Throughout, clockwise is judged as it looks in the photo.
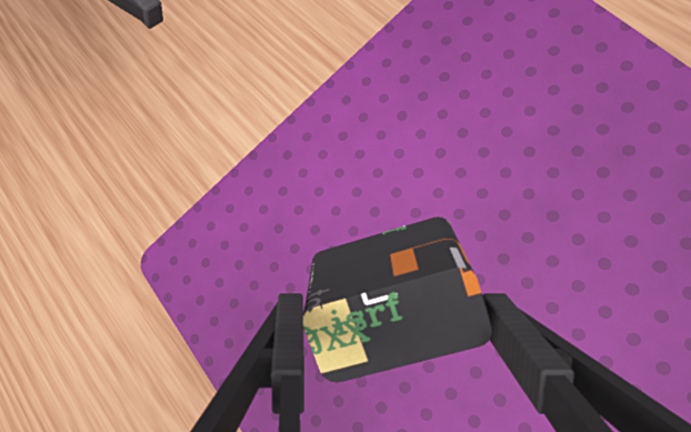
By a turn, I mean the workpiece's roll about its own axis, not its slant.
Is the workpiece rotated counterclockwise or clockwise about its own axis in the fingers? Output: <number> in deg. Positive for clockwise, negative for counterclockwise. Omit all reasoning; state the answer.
-19
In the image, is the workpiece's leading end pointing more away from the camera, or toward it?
away
